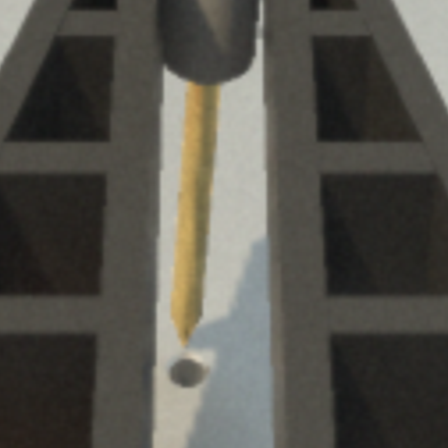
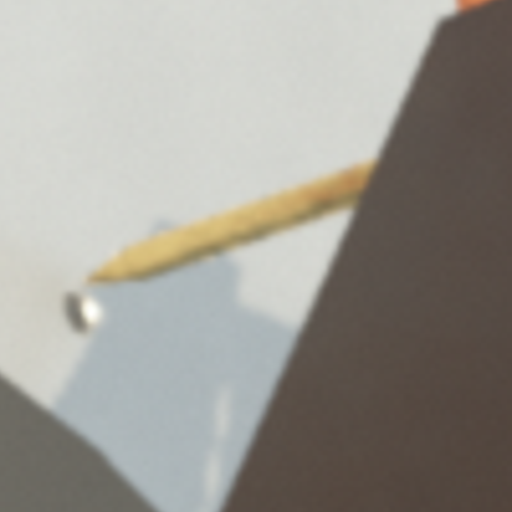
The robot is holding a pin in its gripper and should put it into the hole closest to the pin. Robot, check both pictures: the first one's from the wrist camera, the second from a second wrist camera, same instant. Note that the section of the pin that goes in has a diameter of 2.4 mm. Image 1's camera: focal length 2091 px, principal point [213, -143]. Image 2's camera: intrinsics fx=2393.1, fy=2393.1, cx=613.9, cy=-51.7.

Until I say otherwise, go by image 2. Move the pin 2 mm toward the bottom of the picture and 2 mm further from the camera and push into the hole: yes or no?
No. That move goes the wrong way. Shift the pin 2 mm toward the bottom of the picture and 2 mm nearer to the camera. Then push it straight in.
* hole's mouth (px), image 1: [187, 370]
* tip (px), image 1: [183, 344]
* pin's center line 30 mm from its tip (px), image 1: [206, 48]
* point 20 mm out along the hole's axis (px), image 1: [190, 181]
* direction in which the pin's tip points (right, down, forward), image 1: [-0.06, 0.80, 0.59]
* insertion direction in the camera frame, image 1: [-0.02, 0.80, 0.60]
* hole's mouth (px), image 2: [79, 311]
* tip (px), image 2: [85, 281]
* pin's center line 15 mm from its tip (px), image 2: [301, 205]
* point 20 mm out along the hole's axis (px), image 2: [366, 201]
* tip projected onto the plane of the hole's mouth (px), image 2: [83, 281]
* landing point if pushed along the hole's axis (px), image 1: [183, 346]
